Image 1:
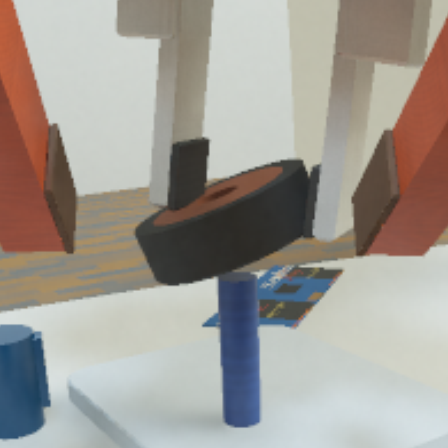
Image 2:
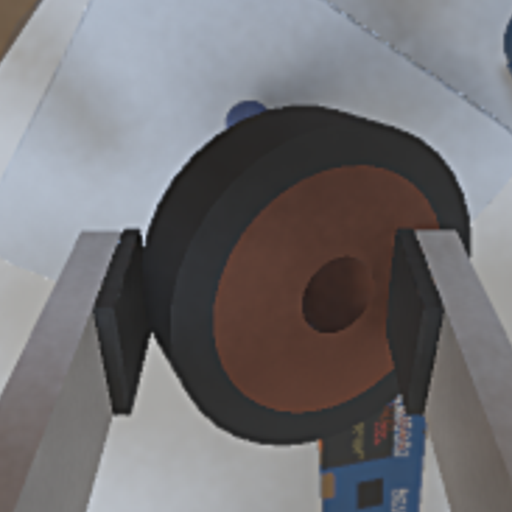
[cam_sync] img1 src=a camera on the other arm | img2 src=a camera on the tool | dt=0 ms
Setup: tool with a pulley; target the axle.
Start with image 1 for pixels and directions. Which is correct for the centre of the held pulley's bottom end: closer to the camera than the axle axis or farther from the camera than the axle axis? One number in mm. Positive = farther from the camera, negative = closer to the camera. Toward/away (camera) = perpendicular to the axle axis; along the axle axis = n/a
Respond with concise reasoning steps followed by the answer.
Image 1: leading end at (239, 245), axle at (236, 276)
Image 2: leading end at (288, 256), axle at (280, 217)
Let g be the gap along the axis, d the offset away from image 1's camera, and s the offset to the right in image 1
s ≈ 0.9 mm
In image 1 it looks 7.7 mm out along the axis: 0.97 g + 0.25 d = 7.7
In image 2 it looks 5.7 mm out along the axis: 0.54 g + 0.83 d + 0.12 s = 5.7
Solving: g = 7.5 mm, d = 1.9 mm
So: 1.9
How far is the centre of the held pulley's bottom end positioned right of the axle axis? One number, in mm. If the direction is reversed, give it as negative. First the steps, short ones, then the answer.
Leading end at (239, 245), axle at (236, 276)
Gap along the axis ≈ 7.5 mm
Pushed straight on, it lands at (240, 274)
Its miss has a component of 3.9 px right
Scale that way ≈ 4.11 px/mm
Offset = 3.9 / 4.11 = 0.9 mm
So: 0.9
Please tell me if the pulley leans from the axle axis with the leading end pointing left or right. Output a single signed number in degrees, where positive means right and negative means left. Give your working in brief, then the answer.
Leading end at (239, 245)
10 mm back along its center line: (223, 207)
If it were straight, that would be at (237, 204)
The difference has a component of 14.5 px left
At about 4.19 px/mm, that's 14.5 / 4.19 = 3.5 mm
Its rear end leans asin(3.5 / 10) = 20° that way, so its leading end points right
So: 20
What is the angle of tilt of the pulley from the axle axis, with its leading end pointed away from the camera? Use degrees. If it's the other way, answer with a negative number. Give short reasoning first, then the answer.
If it were straight, the pulley would be seen about 78° from end-on
It's seen about 77° from end-on
Its rear end leans 78 - 77 = 1° closer to the camera, so its leading end points farther from the camera
So: 1
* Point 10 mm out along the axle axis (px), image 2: (292, 254)
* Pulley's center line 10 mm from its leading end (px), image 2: (324, 284)
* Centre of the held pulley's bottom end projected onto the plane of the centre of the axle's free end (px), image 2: (279, 228)
